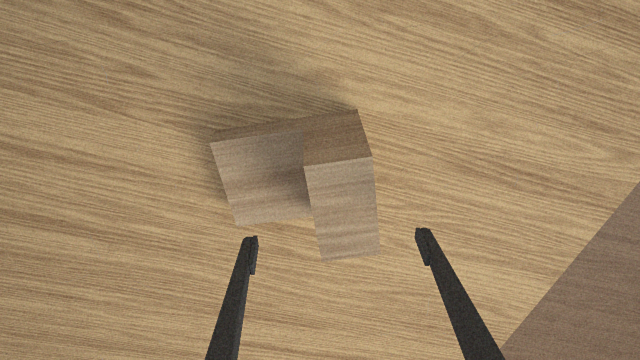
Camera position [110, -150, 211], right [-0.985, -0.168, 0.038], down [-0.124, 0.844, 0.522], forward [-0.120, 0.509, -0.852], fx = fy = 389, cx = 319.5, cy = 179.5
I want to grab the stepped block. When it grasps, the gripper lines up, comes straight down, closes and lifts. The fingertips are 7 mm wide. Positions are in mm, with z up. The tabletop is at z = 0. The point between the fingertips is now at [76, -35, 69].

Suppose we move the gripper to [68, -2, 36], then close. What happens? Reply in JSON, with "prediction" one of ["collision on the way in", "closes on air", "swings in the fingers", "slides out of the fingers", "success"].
{"prediction": "closes on air"}

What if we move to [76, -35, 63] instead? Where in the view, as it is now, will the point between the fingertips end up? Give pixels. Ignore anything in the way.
[336, 228]

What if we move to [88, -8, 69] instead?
[304, 275]
